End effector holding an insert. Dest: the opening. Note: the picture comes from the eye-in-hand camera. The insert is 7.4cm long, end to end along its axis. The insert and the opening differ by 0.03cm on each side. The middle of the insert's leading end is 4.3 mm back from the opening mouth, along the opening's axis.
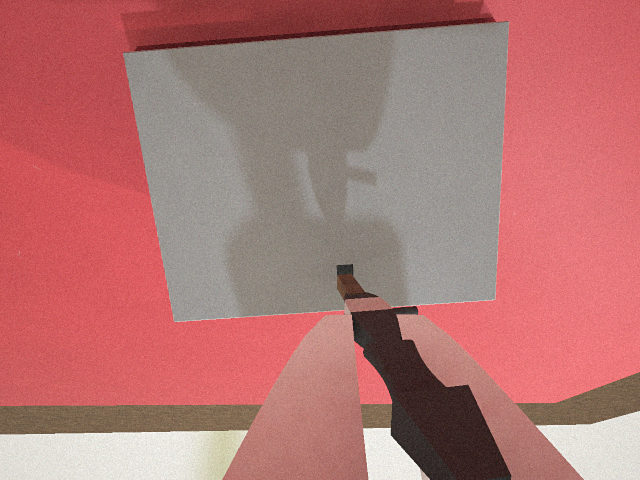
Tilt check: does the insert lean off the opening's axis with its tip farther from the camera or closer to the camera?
closer
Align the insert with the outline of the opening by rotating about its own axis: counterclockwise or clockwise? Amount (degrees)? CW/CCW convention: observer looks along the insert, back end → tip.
4 deg counterclockwise
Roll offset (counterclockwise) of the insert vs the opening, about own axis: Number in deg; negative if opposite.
-4
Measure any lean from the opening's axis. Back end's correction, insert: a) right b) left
b
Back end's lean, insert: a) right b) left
a
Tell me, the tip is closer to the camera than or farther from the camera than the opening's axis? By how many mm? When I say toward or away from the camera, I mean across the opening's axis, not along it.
1.2 mm farther
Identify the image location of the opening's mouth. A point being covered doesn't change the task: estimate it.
(345, 272)
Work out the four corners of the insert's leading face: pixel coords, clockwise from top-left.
(337, 274), (351, 273), (351, 287), (336, 288)
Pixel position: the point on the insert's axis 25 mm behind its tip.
(367, 316)
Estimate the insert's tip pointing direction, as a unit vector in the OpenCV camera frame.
[-0.17, -0.25, 0.95]
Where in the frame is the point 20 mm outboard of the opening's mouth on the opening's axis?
(350, 296)
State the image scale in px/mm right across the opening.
3.0
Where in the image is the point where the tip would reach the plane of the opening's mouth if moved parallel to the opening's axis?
(343, 276)
